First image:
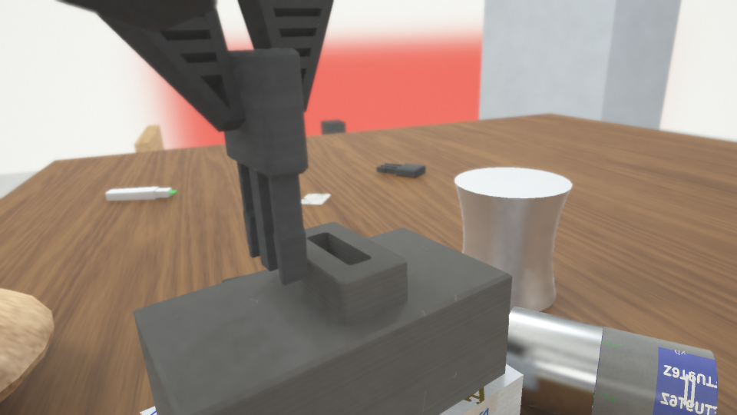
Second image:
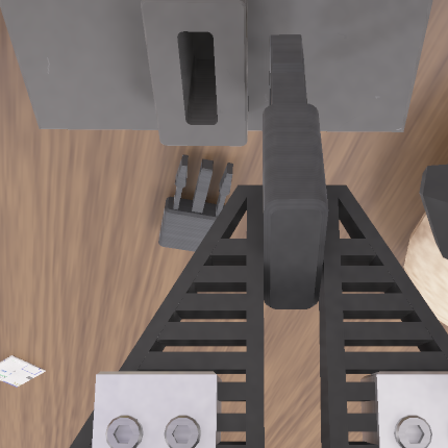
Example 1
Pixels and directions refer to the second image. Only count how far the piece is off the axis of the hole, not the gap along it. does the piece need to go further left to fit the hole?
yes
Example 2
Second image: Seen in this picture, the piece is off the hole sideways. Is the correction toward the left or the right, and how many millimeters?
Toward the left, 17.0 mm
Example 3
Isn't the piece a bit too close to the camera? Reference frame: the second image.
Yes
